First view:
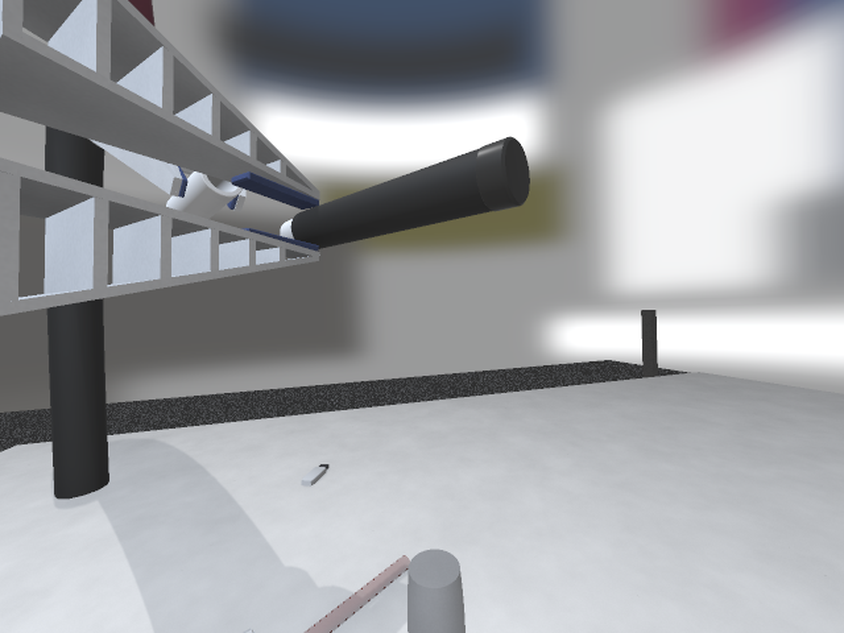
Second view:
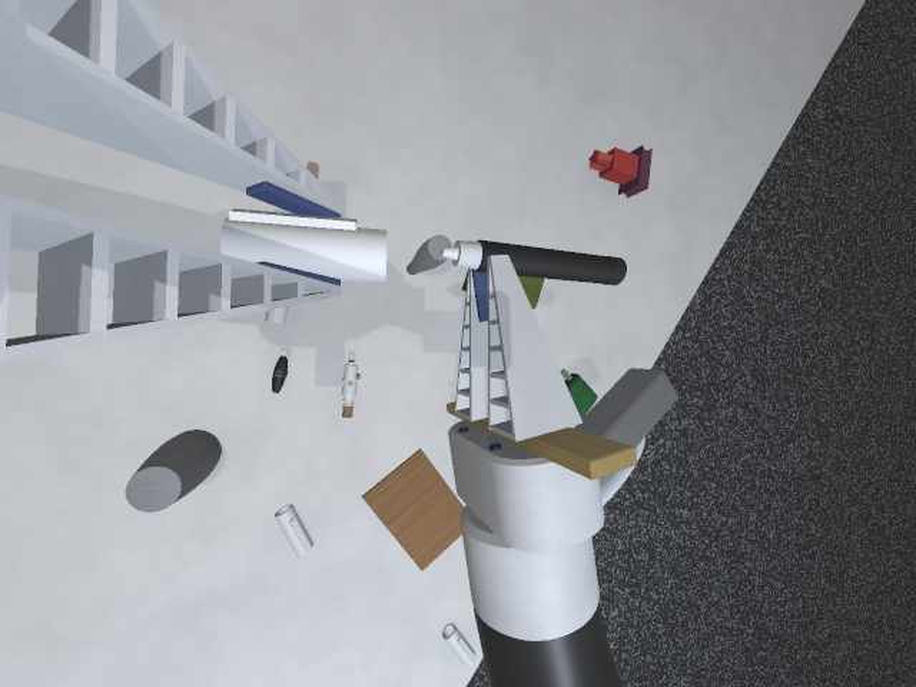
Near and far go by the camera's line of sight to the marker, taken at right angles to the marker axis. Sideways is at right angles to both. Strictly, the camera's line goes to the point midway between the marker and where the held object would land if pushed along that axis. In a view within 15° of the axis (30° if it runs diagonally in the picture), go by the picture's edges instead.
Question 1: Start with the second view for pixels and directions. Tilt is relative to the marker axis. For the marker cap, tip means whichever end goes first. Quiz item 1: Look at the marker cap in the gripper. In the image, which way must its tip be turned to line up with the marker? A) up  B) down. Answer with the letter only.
B

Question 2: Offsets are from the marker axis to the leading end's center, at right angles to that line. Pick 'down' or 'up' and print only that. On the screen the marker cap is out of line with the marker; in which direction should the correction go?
up

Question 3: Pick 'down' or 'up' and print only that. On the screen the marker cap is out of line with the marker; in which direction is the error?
down

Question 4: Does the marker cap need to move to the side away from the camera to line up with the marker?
Yes

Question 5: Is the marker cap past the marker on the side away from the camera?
No

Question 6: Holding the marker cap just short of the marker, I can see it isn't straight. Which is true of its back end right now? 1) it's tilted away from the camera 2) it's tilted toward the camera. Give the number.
1
